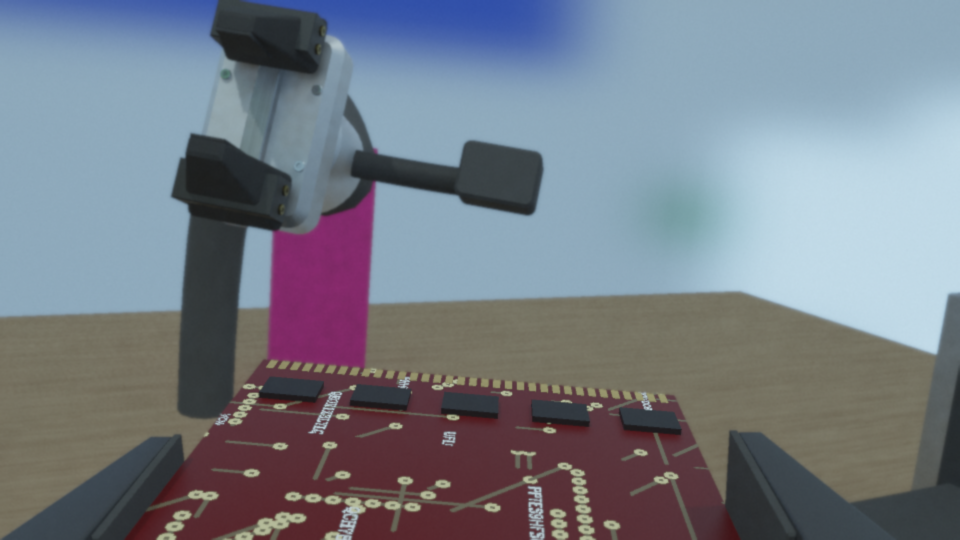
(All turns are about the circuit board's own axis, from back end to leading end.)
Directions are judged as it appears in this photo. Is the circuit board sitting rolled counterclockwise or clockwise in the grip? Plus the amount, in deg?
6 degrees clockwise

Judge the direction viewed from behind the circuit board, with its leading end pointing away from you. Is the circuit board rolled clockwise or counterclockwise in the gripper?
Clockwise

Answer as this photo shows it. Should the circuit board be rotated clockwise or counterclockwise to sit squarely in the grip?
Counterclockwise

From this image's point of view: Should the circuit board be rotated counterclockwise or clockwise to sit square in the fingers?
Counterclockwise
